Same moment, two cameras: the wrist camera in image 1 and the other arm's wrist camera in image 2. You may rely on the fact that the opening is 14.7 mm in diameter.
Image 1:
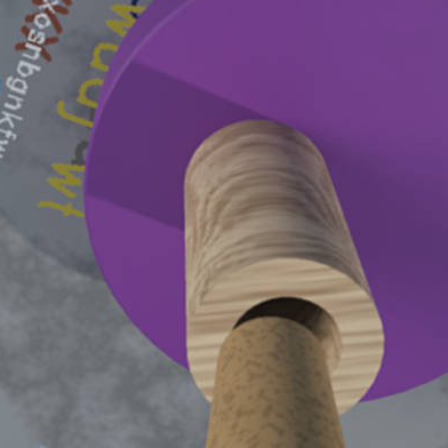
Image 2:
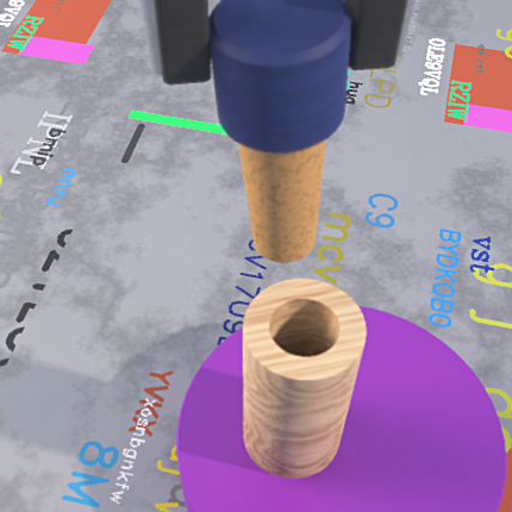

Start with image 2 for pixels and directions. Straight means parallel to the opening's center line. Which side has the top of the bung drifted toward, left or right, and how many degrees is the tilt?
Left, 4°

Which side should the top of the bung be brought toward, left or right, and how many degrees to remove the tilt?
Right, 4°

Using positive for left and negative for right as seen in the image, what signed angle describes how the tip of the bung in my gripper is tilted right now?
-4°

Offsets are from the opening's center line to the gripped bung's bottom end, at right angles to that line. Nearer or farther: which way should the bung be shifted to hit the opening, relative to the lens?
Nearer

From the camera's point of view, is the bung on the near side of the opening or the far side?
The far side.

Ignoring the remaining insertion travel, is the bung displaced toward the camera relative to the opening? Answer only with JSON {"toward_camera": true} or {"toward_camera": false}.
{"toward_camera": false}

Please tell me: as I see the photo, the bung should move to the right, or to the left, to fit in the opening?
To the right

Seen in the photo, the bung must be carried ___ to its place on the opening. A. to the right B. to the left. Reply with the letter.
A

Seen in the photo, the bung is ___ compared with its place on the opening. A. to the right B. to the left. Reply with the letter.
B
